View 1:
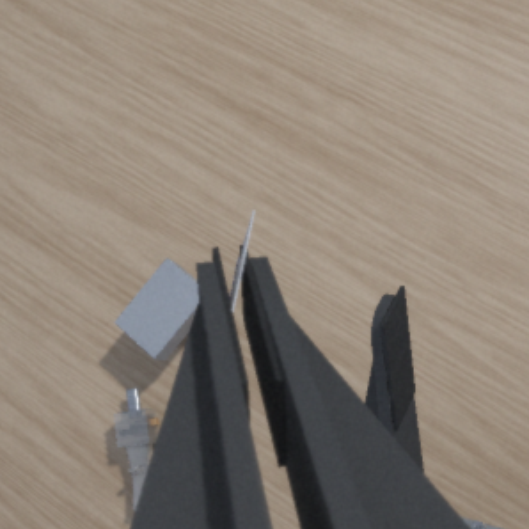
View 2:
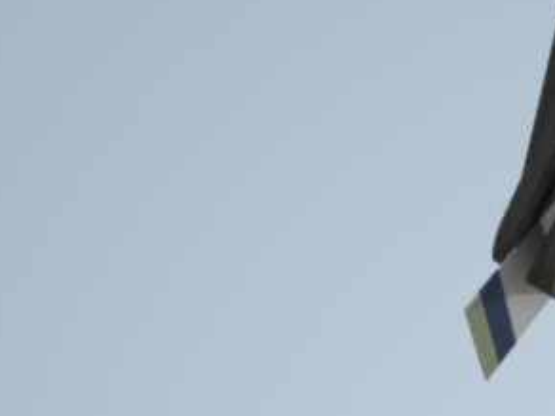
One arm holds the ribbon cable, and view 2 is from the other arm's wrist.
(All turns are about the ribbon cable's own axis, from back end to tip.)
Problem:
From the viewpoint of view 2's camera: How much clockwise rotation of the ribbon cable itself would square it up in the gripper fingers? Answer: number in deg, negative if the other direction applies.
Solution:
18.1

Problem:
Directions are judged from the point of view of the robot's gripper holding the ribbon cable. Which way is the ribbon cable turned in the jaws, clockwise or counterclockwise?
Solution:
Clockwise

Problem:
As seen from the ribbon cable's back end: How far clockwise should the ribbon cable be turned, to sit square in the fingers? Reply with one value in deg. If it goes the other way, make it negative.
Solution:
-18.1

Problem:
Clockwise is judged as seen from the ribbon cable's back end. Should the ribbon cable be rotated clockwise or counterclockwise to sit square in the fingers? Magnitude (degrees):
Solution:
Counterclockwise, 18.1 degrees
